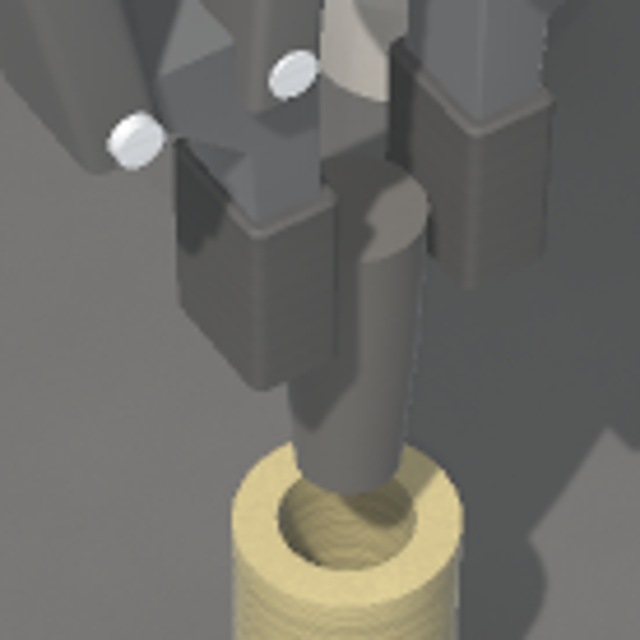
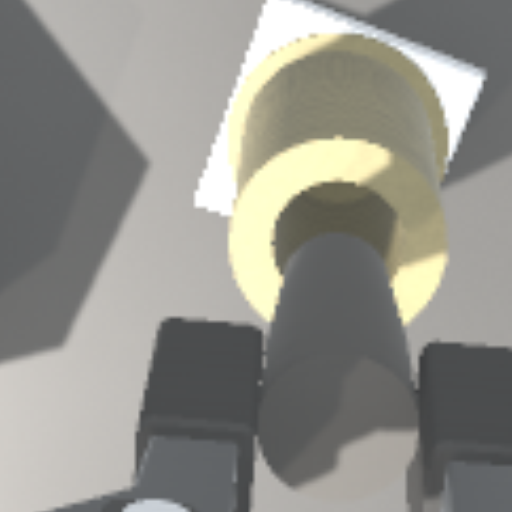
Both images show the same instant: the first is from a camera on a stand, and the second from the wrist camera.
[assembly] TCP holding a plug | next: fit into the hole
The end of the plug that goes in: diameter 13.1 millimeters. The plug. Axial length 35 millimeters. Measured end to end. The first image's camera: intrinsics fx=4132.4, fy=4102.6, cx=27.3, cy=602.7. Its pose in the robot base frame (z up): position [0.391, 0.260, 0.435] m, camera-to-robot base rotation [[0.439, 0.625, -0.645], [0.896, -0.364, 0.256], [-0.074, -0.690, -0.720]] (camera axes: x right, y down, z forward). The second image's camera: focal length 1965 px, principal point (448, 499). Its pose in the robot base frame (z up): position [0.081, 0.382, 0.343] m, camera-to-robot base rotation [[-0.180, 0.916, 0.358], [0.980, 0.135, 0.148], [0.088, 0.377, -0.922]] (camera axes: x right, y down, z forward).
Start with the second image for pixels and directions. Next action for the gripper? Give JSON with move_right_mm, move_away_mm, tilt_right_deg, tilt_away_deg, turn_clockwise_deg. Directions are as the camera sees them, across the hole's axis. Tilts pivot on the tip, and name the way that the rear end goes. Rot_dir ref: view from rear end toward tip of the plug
{"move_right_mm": 0.3, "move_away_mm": -0.3, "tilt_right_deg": 0, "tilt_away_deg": 0, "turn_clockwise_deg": 0}
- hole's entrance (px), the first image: (346, 517)
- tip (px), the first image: (347, 453)
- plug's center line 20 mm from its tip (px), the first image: (350, 316)
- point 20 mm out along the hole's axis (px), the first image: (348, 385)
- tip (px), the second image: (336, 282)
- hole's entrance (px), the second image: (338, 244)
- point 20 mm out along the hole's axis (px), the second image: (339, 315)
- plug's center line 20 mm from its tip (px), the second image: (337, 361)
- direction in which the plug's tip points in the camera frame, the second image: [-0.06, -0.46, 0.89]
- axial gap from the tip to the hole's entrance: 10.3 mm
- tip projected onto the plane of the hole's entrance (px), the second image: (336, 247)
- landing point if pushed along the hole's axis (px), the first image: (346, 520)
